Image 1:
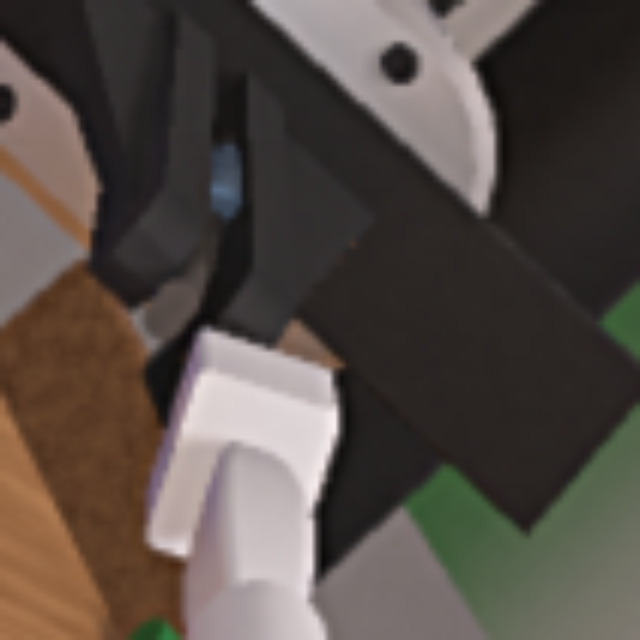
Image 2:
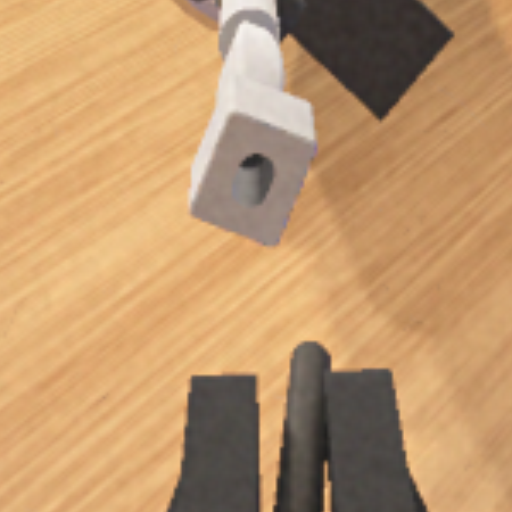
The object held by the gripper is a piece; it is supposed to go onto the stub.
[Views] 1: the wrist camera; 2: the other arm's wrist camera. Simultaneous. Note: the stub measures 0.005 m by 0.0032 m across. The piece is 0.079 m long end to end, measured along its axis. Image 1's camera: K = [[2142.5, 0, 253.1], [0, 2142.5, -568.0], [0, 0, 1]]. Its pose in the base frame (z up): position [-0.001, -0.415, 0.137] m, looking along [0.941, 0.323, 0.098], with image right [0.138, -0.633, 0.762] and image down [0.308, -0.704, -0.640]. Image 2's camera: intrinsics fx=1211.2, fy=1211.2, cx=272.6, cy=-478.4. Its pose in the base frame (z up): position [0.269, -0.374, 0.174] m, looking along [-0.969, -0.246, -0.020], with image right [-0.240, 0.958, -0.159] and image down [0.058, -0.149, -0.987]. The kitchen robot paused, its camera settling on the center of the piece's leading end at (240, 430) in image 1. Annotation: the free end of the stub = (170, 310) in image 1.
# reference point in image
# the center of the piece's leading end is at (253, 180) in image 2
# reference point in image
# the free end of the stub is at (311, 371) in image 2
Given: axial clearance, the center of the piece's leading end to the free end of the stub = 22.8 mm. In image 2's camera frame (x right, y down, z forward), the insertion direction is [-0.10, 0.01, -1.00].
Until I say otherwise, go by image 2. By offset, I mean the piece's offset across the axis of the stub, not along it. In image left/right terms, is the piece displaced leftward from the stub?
Yes

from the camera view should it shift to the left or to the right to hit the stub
to the right

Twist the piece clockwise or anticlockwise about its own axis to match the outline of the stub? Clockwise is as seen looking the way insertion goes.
Clockwise

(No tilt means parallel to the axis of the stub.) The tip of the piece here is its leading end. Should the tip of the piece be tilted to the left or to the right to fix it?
The tip should be tilted to the left.

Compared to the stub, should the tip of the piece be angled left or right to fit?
Left.

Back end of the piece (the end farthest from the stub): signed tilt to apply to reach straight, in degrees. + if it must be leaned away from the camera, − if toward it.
-1.9°

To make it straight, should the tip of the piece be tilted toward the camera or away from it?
The tip should be tilted 1.9° away from the camera.

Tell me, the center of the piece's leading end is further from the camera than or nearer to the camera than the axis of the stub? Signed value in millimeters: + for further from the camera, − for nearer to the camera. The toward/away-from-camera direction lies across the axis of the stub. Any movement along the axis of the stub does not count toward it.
-1

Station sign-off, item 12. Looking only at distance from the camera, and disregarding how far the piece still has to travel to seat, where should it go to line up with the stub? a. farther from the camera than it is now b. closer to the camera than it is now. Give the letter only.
a

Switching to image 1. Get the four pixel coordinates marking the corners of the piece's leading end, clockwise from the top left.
(200, 325), (334, 369), (281, 535), (146, 490)

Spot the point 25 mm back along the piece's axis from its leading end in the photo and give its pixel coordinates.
(250, 595)

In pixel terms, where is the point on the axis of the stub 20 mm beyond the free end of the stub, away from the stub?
(142, 372)

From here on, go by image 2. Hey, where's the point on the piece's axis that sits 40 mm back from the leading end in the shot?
(248, 17)

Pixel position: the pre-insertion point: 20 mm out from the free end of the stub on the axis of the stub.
(324, 224)

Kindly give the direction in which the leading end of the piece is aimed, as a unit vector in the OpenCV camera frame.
[0.03, 0.00, -1.00]

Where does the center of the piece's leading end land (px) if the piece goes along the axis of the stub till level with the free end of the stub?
(221, 336)

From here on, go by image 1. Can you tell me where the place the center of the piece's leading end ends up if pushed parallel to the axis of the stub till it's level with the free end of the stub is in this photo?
(259, 350)

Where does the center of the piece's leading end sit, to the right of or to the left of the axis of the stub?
Right

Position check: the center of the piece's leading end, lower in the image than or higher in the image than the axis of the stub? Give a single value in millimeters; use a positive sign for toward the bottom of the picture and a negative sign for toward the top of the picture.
3
